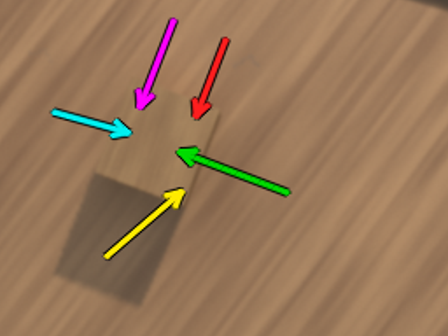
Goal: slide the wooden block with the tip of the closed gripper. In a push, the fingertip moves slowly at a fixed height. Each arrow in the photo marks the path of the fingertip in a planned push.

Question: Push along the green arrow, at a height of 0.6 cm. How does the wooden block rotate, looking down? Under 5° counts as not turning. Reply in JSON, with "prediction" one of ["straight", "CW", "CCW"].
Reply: {"prediction": "straight"}
